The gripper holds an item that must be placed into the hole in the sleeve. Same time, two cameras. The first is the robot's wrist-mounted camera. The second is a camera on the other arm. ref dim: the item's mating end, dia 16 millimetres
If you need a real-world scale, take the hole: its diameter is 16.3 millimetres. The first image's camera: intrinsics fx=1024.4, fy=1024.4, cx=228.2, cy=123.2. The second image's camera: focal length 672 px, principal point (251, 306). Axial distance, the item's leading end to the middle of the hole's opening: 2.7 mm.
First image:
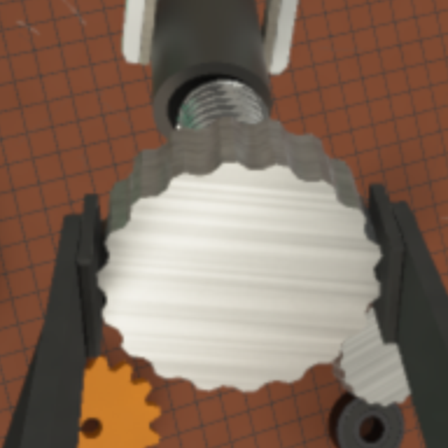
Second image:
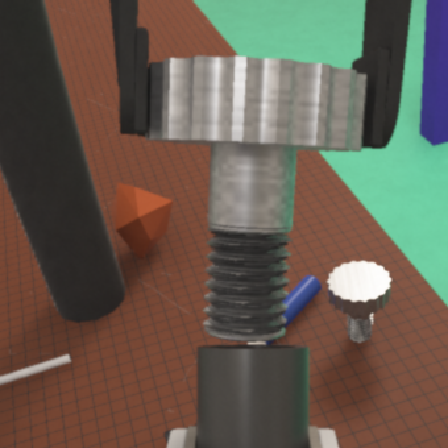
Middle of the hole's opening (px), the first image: (212, 109)
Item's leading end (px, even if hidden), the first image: (222, 118)
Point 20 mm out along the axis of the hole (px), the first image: (220, 190)
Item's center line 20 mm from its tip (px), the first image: (229, 179)
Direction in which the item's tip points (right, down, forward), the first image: [-0.06, -0.48, 0.87]
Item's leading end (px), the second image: (244, 332)
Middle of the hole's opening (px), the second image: (252, 346)
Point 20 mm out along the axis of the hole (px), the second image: (252, 241)
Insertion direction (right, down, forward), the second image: [0.00, 1.00, -0.01]
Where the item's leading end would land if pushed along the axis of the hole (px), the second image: (244, 346)
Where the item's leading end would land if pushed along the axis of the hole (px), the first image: (221, 108)

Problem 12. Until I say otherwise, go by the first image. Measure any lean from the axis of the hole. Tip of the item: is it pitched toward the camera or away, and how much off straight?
Away, 13°

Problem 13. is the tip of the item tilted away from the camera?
yes
